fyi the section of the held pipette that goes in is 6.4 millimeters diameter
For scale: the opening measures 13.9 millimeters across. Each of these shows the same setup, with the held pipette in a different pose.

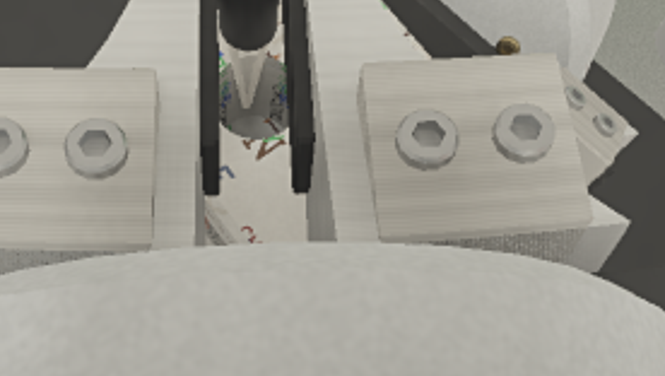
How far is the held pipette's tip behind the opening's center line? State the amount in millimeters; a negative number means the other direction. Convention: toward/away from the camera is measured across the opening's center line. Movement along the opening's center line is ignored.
-1.5

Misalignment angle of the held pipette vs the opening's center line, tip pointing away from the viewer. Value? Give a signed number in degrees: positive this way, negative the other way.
0

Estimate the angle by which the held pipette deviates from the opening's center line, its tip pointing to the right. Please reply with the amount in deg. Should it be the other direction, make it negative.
0

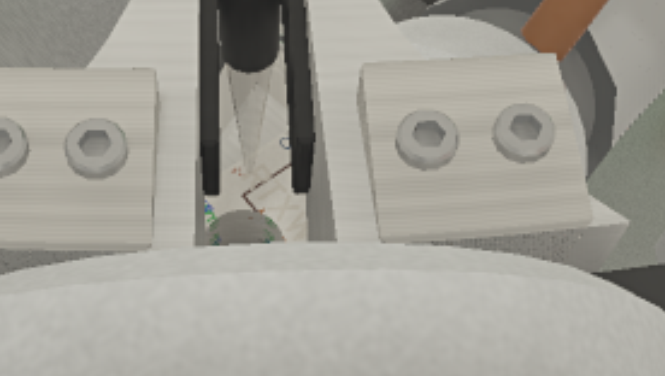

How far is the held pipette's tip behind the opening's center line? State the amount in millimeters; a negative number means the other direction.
-0.4

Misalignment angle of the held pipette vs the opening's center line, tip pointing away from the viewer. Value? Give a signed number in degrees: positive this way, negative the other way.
0

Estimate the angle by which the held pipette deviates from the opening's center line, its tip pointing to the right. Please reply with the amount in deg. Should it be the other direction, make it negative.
0

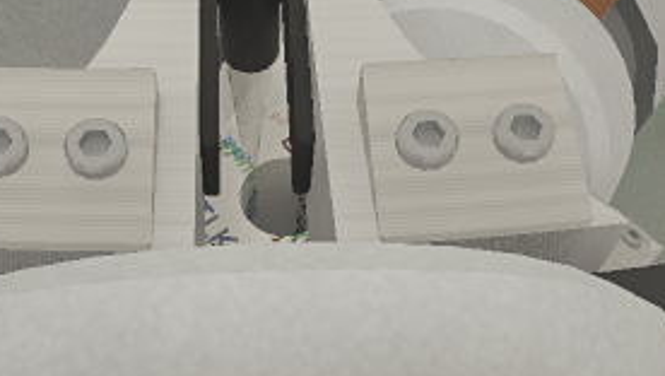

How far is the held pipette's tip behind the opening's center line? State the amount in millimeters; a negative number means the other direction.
-0.4

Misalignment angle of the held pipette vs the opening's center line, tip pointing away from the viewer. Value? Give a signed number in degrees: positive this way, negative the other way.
0

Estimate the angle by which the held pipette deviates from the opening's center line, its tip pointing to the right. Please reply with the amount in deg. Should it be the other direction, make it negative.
0

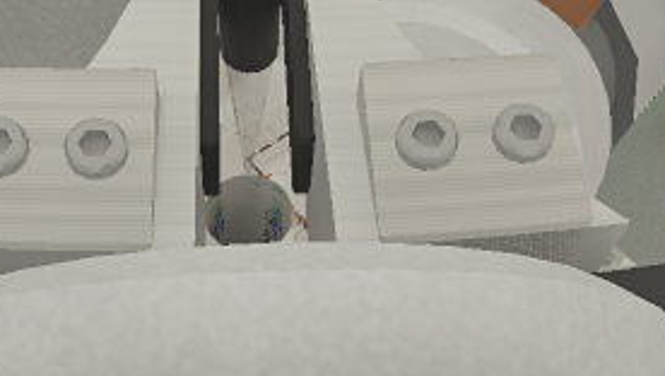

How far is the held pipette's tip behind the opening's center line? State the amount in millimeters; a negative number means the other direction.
1.9

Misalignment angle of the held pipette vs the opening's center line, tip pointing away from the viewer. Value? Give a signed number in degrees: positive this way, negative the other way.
0

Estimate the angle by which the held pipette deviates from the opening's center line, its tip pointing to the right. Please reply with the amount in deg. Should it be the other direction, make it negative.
0

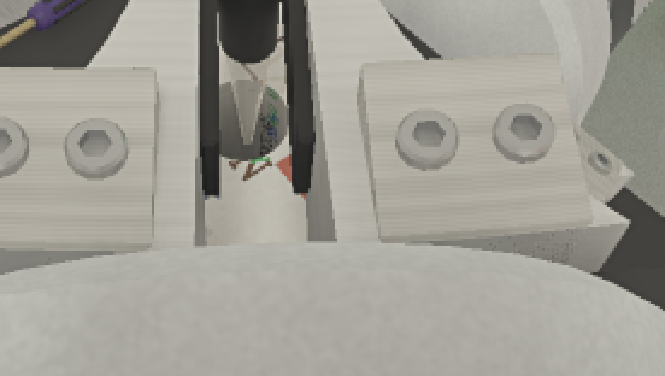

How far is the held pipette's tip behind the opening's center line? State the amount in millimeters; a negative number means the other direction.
-3.9

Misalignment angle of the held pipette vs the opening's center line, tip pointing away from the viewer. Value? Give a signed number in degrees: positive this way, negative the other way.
0

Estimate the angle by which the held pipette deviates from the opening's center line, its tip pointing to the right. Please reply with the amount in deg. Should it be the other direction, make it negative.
0
